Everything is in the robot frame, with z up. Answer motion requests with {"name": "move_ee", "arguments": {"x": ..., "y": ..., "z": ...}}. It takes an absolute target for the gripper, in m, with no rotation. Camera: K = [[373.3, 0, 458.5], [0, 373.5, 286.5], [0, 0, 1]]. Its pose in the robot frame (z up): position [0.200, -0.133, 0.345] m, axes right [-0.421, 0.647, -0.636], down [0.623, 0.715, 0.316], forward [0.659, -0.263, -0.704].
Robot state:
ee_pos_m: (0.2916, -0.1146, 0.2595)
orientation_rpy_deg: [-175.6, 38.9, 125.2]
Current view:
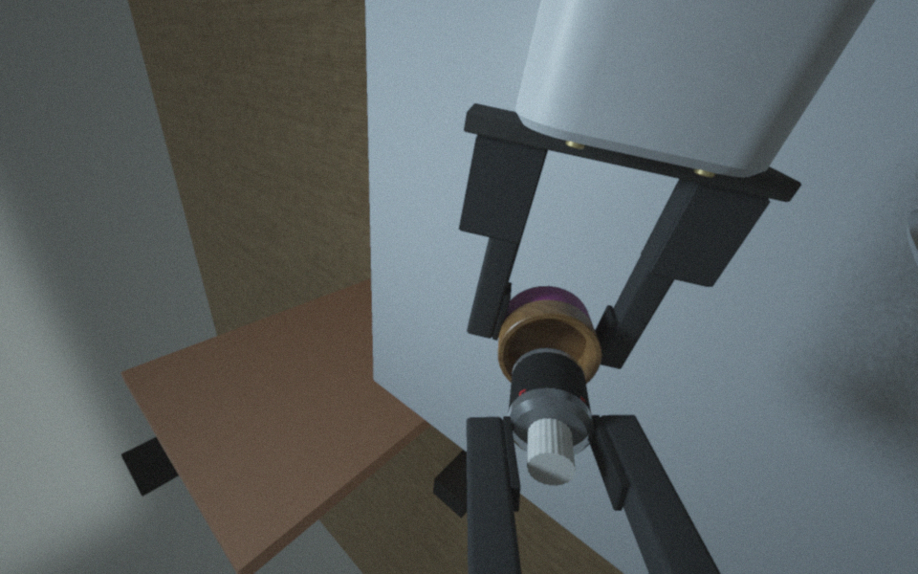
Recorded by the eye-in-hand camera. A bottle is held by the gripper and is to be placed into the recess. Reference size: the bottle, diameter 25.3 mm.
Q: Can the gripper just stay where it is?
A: {"name": "move_ee", "arguments": {"x": 0.2916, "y": -0.1146, "z": 0.2595}}

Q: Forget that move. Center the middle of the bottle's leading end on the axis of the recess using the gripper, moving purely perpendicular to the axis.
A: {"name": "move_ee", "arguments": {"x": 0.2907, "y": -0.1140, "z": 0.2589}}
